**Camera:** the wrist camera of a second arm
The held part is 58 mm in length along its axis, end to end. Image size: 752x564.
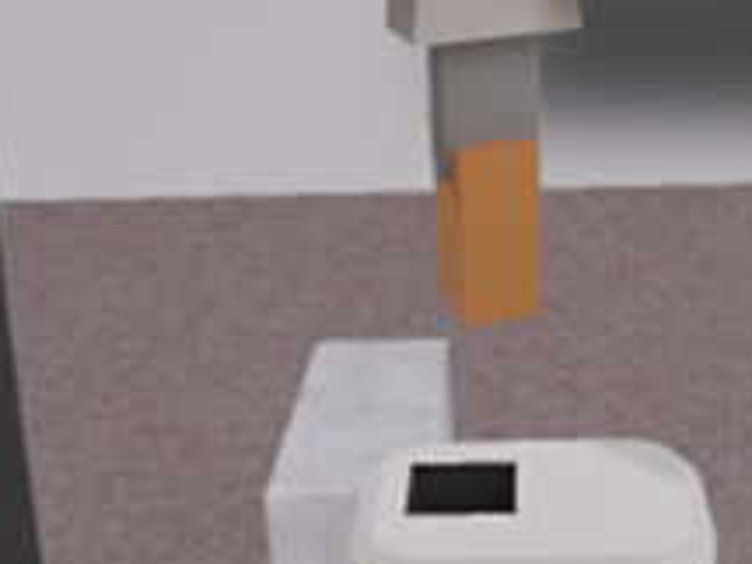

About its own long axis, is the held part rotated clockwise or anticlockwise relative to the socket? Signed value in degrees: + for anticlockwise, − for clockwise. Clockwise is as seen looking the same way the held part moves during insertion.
22

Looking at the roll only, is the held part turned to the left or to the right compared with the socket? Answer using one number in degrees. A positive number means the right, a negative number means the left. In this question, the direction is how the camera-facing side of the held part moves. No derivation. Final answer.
22

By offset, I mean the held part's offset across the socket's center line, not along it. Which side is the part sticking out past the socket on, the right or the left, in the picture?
right

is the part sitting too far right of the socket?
yes

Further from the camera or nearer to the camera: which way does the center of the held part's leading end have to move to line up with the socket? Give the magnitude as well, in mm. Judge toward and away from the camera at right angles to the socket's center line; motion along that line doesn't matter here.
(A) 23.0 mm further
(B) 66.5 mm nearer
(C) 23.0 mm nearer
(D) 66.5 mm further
C

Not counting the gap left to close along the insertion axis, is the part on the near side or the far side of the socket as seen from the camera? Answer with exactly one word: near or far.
far

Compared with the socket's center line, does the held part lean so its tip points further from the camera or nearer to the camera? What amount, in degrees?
2° further
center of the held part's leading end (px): [489, 309]
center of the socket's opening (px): [462, 487]
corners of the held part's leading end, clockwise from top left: [445, 302], [508, 290], [534, 316], [469, 328]
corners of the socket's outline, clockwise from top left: [413, 464], [514, 461], [514, 513], [406, 515]
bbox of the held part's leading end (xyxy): [445, 290, 534, 328]
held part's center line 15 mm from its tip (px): [485, 154]
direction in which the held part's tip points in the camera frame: [0.02, 0.90, 0.43]
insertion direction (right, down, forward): [0.03, 0.92, 0.39]
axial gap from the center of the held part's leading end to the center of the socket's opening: 6.0 mm
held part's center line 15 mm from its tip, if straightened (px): [483, 152]
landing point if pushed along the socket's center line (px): [491, 367]
